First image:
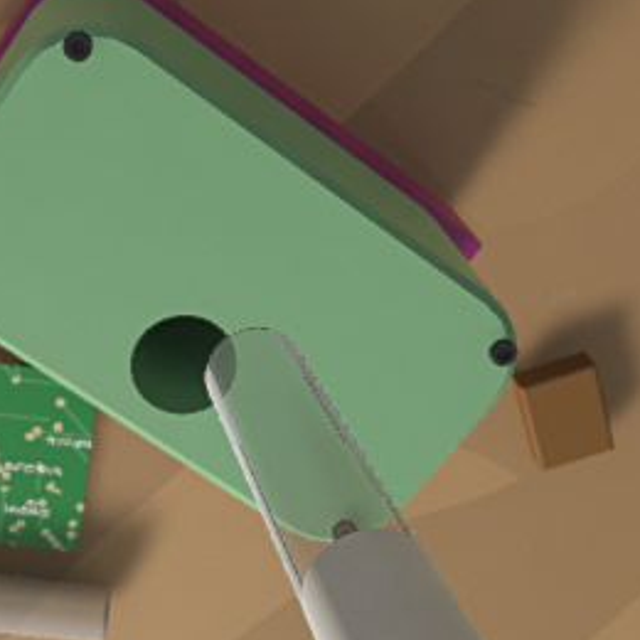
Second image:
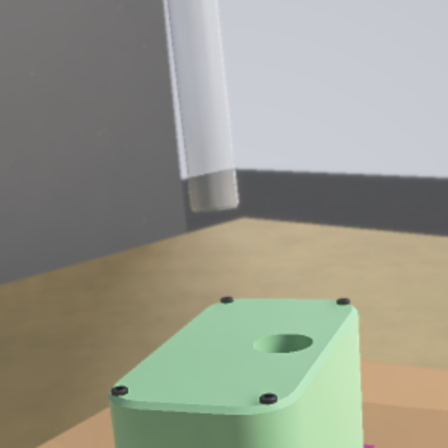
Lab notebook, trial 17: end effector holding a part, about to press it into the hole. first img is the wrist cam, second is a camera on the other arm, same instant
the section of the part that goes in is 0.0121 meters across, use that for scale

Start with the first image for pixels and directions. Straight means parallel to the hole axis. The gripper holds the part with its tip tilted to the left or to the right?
The tip is tilted to the left.
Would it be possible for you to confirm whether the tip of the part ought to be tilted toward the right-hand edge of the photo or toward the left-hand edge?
It ought to be tilted toward the right-hand edge.
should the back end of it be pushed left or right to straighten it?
left
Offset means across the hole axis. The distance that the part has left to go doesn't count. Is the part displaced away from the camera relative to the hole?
No
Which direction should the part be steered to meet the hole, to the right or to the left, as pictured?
It should be steered to the left.
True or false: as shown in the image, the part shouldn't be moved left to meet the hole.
False
